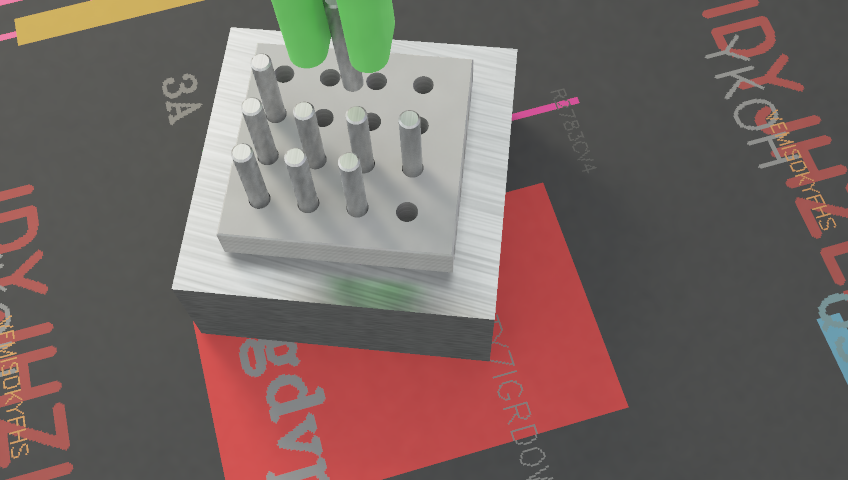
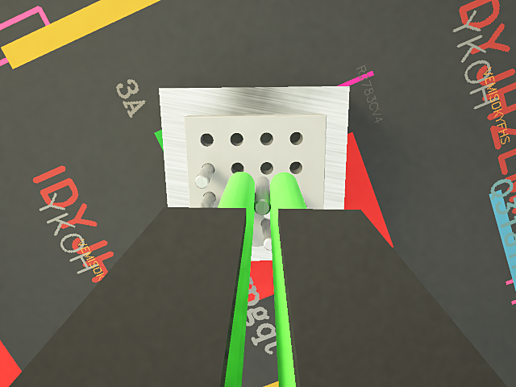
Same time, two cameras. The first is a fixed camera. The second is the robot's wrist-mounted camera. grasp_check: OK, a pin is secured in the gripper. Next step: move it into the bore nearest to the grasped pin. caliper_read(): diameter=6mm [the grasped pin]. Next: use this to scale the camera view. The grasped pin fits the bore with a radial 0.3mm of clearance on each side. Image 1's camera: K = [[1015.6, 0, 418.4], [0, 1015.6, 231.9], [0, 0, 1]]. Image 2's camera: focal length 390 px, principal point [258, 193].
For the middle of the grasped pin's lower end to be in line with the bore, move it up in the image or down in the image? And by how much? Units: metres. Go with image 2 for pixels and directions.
Up, 0.002 m
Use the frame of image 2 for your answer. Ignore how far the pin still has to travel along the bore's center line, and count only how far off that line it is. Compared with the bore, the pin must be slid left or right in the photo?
Right
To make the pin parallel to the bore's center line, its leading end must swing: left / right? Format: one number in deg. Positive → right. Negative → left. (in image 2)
-2
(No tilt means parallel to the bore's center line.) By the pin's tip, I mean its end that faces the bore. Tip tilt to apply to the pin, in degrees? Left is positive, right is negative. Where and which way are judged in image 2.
+2°
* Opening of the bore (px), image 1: [370, 121]
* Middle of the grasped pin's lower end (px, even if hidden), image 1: [353, 84]
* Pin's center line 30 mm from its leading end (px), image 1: [338, 19]
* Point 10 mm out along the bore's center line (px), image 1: [368, 104]
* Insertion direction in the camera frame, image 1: [0.03, 0.42, 0.91]
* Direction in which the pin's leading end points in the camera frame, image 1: [0.07, 0.42, 0.90]
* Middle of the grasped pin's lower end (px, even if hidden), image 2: [262, 182]
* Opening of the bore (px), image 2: [266, 168]
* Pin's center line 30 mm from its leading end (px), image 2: [262, 200]
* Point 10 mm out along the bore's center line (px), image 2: [267, 172]
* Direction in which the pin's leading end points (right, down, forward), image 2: [0.01, -0.25, 0.97]
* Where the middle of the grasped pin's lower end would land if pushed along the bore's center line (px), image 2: [260, 172]
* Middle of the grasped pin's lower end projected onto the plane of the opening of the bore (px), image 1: [360, 125]
